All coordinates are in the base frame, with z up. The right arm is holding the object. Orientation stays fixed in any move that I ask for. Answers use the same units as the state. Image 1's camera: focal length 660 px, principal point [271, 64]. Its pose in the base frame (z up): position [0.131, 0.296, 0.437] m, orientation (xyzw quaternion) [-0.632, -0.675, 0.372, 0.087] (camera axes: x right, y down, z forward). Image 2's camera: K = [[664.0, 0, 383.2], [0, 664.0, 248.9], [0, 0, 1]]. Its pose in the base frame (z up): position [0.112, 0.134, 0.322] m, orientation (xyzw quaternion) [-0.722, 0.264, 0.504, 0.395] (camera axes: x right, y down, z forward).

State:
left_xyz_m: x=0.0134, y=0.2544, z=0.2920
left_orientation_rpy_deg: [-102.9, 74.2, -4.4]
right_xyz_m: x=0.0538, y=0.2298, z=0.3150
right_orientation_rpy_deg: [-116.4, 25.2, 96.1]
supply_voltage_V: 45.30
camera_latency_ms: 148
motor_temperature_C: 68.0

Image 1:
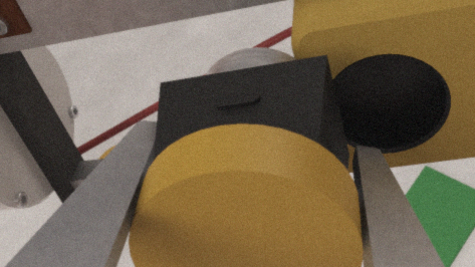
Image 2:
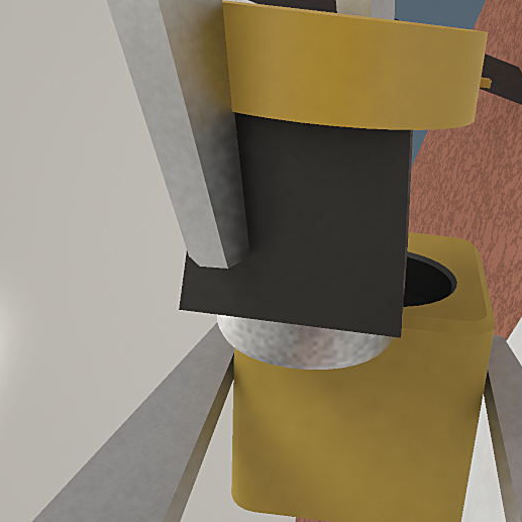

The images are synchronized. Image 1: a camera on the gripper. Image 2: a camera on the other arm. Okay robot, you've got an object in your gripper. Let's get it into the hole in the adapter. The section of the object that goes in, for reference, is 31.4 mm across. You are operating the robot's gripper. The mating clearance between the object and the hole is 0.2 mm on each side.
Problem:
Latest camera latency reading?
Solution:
148 ms

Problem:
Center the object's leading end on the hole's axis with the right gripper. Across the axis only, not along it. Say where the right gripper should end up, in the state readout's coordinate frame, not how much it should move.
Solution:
x=0.0506, y=0.2601, z=0.3003

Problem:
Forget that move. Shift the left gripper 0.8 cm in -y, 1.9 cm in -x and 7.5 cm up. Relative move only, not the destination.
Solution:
x=-0.0190, y=-0.0080, z=0.0750
